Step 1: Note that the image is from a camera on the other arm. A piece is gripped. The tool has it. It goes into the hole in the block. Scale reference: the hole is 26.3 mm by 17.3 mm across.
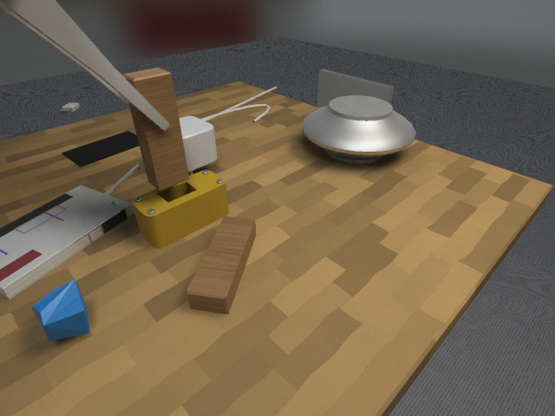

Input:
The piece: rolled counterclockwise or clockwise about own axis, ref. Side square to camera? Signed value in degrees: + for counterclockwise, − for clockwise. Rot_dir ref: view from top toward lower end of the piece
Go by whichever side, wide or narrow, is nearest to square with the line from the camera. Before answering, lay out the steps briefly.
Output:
Across its lower end, its midline runs from [155, 187] to [182, 176]
Square to the camera, that would run from [153, 184] to [184, 178]
So it's rolled about 24° counterclockwise
Final answer: +24
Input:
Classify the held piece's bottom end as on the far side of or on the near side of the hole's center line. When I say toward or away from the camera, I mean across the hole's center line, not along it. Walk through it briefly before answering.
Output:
Lower end at [169, 181], hole at [177, 191]
Gap along the axis ≈ 11.9 mm
Pushed straight in, it lands at [172, 194]
Its miss has a component of 1.8 px to the near side
Scale that way ≈ 0.65 px/mm
Offset = 1.8 / 0.65 = 2.8 mm
Final answer: Near side
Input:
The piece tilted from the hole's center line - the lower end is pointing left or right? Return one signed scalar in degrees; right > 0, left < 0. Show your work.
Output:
Lower end at [169, 181]
50 mm back along its center line: [156, 120]
If it were straight, that would be at [156, 120]
The difference has a component of 0.0 px left
At about 1.49 px/mm, that's 0.0 / 1.49 = 0.0 mm
Its top leans asin(0.0 / 50) = 0° that way
Final answer: 0
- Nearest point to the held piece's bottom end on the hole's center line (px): [174, 178]
